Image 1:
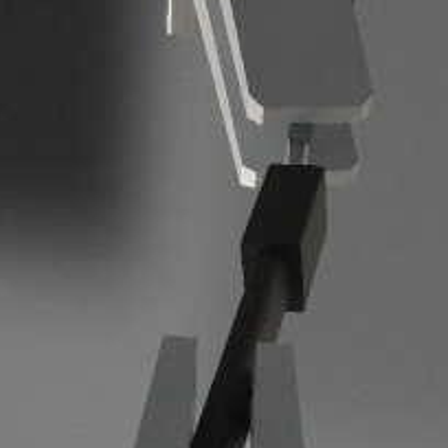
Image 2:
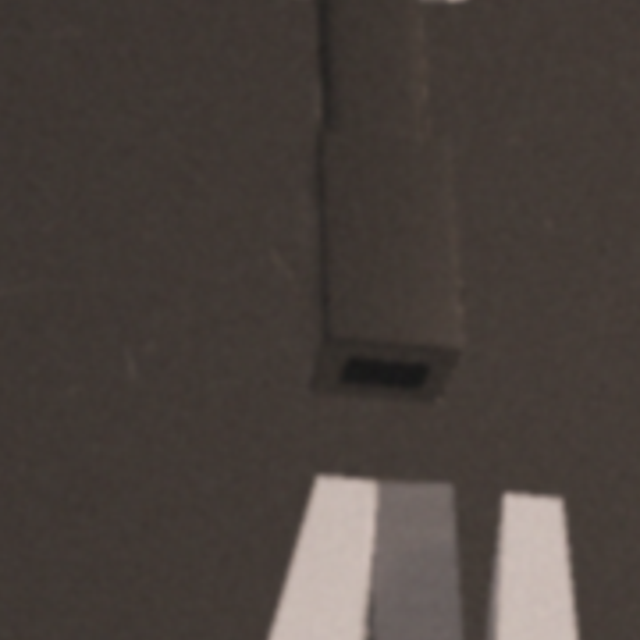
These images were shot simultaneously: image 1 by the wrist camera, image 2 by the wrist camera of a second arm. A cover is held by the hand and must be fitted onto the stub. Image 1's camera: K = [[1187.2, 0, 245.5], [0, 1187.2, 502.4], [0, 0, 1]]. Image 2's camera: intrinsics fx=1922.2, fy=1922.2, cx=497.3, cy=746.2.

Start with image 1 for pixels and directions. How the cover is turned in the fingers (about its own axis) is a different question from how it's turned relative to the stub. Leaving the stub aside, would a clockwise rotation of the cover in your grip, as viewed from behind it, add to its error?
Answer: No
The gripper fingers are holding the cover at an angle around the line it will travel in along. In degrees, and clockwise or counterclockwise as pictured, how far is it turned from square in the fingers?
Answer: 9 degrees, counterclockwise
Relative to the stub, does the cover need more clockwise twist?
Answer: Yes.
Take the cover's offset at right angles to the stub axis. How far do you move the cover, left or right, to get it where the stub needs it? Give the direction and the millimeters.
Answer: 1 mm left
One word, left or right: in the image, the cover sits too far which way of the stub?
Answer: right
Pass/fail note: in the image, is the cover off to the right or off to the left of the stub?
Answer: Off to the right
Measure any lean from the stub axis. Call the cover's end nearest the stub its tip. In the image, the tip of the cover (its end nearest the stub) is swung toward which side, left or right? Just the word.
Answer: right
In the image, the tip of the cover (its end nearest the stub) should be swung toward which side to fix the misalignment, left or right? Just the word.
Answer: left
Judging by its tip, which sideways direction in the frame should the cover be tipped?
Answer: Left
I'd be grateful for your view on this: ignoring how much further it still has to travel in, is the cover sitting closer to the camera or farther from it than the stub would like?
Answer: closer
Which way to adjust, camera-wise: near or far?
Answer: Far.
